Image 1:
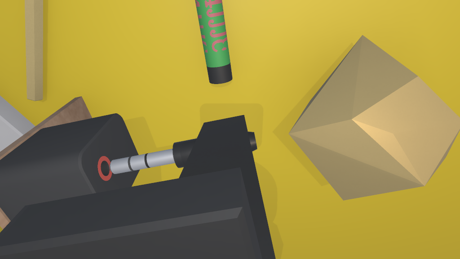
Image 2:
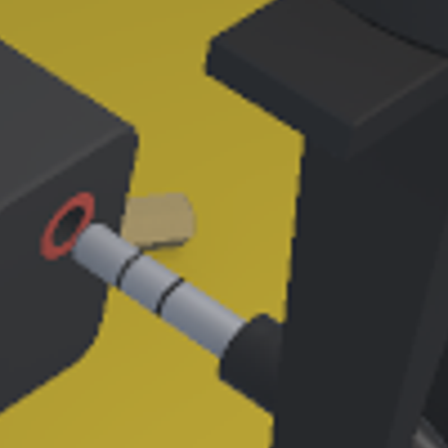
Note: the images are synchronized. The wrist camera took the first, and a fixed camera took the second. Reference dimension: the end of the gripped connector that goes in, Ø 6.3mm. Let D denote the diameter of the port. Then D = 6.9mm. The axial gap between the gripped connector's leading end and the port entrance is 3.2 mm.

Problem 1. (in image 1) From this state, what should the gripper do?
It's lined up and straight, so guide it straight in.
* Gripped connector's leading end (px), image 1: [112, 167]
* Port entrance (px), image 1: [105, 168]
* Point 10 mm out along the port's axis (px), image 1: [126, 164]
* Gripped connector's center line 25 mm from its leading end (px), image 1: [166, 157]
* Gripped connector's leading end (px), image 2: [83, 238]
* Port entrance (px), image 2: [67, 225]
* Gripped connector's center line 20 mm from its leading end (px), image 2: [189, 310]
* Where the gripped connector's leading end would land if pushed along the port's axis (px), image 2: [66, 227]
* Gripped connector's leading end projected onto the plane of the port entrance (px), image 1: [105, 168]
